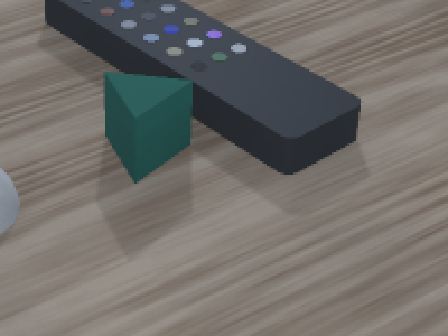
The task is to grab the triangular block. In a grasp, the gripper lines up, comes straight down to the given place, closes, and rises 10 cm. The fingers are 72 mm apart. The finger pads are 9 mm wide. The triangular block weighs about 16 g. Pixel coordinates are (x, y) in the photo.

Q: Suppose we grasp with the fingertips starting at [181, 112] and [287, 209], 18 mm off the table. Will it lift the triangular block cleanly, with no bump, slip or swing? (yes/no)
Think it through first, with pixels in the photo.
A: Way in: a finger hits the triangular block at [173, 87].
Answer: no
